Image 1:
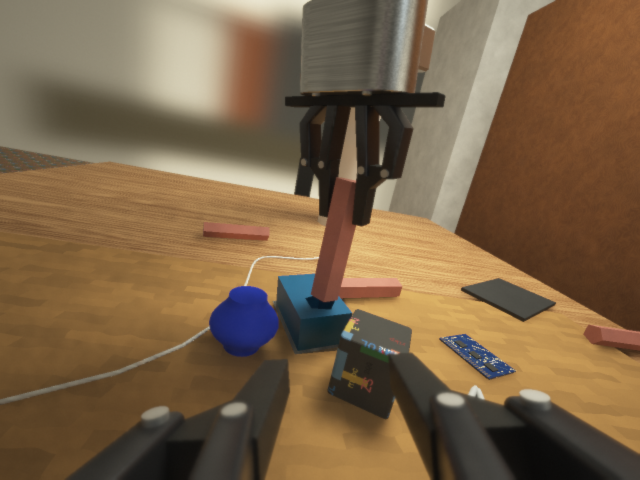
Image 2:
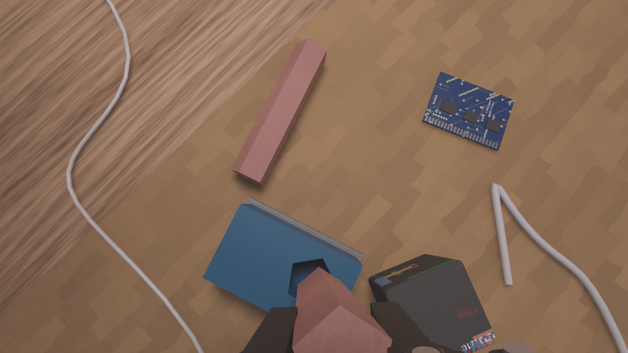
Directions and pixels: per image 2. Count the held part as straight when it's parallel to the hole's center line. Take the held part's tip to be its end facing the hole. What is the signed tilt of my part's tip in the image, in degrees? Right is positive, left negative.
-2.6°

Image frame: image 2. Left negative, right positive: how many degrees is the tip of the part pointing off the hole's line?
-2.6°

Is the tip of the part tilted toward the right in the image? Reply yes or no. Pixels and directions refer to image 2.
no

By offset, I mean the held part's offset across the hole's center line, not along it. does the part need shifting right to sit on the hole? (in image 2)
no

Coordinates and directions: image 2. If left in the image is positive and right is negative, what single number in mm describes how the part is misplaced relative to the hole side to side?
-4.2 mm

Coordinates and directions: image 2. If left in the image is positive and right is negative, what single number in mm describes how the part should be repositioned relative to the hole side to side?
+4.2 mm

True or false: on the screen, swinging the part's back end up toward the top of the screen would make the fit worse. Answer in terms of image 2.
True

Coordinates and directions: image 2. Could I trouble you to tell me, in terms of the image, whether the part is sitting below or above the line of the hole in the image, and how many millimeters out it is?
Below, 2.0 mm

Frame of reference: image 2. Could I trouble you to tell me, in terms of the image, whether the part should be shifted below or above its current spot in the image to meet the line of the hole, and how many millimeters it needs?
Above, 2.0 mm

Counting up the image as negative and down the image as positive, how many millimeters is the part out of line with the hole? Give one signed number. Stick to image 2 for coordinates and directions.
+2.0 mm
